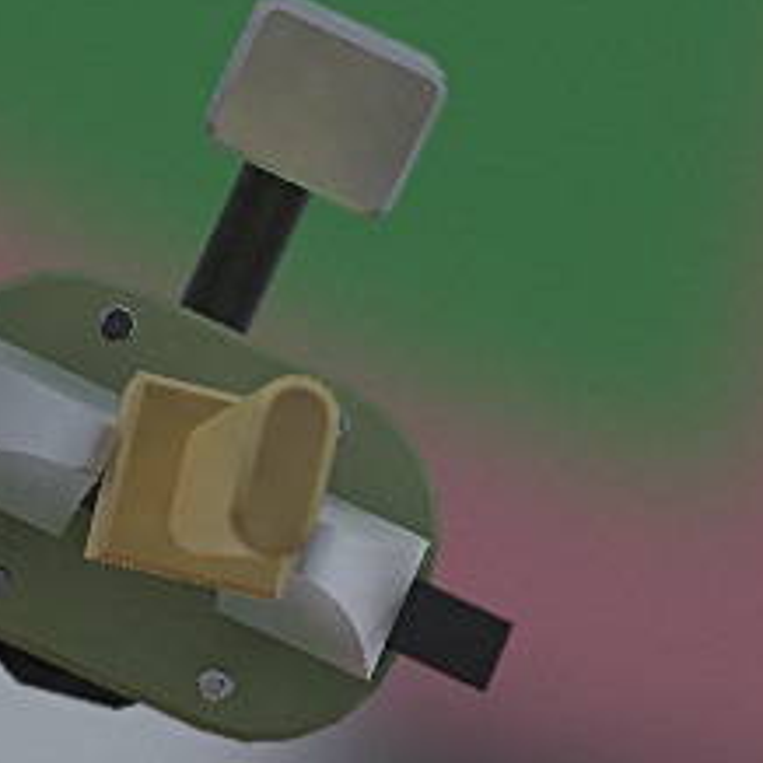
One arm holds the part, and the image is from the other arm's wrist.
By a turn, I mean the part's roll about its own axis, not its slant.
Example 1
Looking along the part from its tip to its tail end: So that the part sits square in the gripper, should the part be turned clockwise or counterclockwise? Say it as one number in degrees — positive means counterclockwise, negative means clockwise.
-11
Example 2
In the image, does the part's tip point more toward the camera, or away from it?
Toward
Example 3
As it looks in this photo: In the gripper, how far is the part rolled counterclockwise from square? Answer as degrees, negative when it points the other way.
11
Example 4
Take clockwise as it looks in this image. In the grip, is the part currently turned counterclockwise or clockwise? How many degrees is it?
Counterclockwise, 11°
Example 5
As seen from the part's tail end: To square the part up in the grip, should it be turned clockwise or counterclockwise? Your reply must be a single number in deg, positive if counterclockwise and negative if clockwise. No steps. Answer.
11
